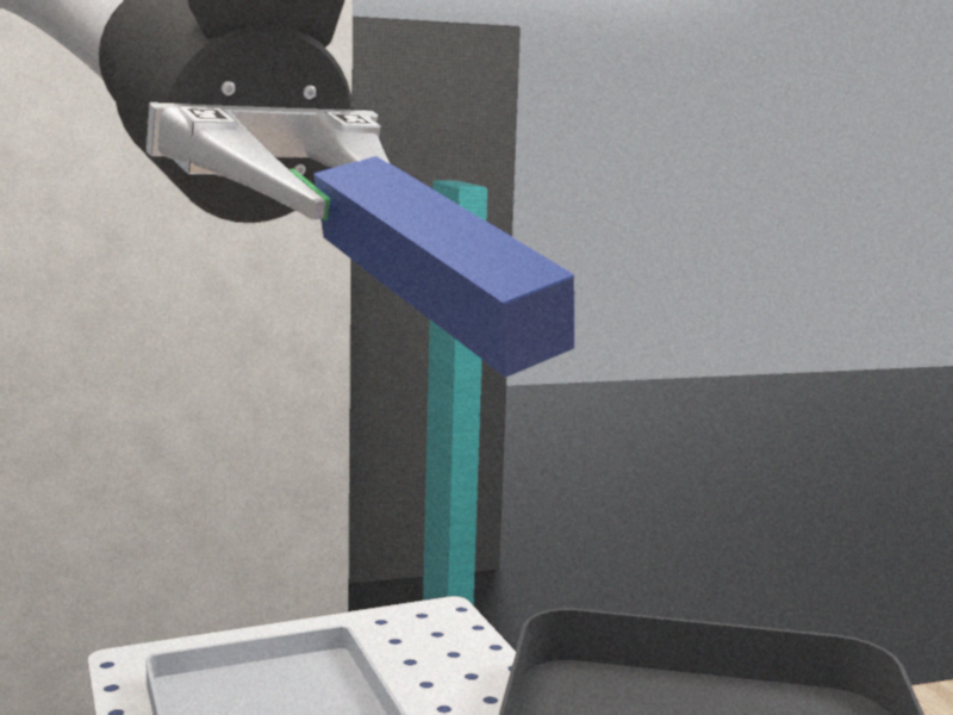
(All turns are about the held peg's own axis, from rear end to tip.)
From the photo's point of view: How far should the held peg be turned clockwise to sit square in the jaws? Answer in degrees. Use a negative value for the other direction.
16
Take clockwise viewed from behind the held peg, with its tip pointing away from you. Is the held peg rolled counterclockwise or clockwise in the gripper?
Clockwise
